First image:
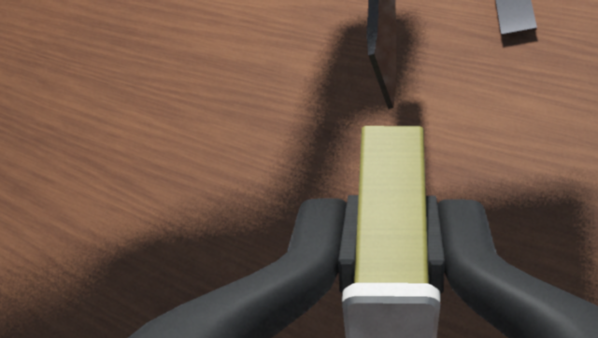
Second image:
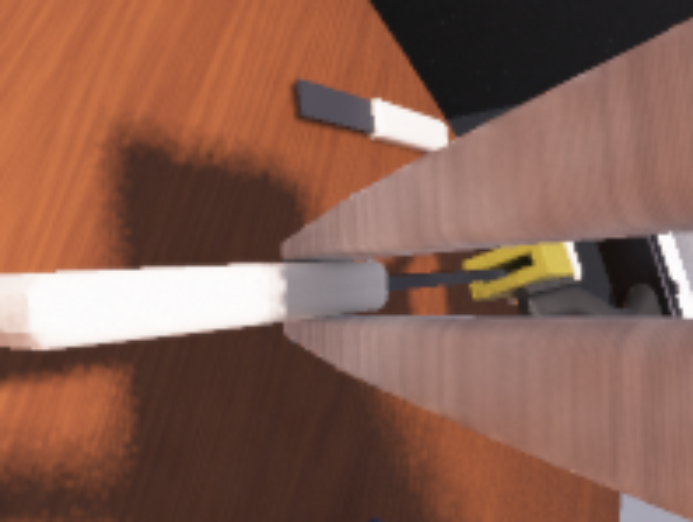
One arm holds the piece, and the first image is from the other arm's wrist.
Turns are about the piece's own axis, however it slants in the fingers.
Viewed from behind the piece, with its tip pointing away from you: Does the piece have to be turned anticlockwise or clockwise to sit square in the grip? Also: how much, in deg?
0°
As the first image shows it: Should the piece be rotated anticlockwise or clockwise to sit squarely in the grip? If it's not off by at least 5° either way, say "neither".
neither
